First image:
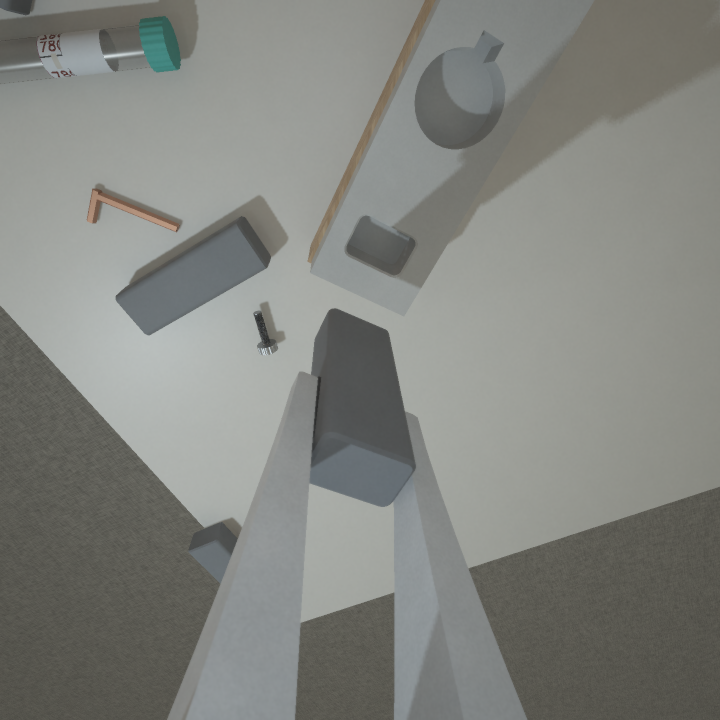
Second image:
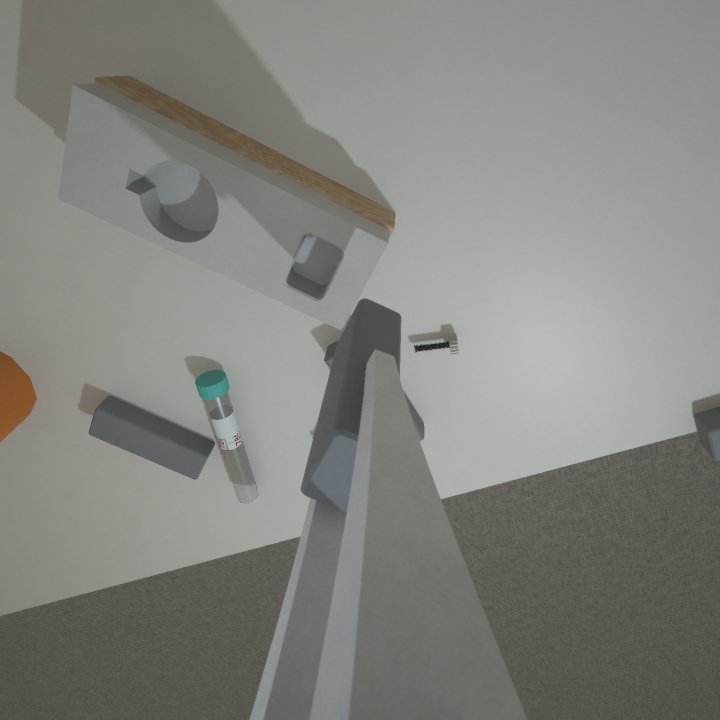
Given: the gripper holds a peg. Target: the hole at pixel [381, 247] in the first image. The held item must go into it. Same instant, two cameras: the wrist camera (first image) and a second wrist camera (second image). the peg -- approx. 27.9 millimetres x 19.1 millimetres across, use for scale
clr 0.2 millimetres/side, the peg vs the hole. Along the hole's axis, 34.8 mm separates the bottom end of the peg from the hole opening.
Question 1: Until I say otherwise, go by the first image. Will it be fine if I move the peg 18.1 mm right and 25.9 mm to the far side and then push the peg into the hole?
Not yet. That move goes the wrong way. Shift the peg 18.1 mm right and 25.9 mm to the near side. Then guide it straight in.
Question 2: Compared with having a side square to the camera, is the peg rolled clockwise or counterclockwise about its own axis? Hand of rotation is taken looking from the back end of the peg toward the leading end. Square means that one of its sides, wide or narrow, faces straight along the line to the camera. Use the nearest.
clockwise
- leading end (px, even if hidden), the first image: (351, 336)
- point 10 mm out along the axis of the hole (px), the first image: (382, 253)
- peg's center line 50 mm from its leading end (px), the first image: (355, 404)
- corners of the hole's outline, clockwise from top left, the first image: (363, 213), (418, 241), (397, 278), (343, 252)
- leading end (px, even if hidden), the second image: (368, 331)
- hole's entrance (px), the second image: (313, 268)
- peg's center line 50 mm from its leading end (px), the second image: (357, 404)
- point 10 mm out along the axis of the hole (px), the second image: (309, 276)
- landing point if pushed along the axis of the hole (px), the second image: (373, 297)
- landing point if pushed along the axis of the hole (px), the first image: (350, 304)
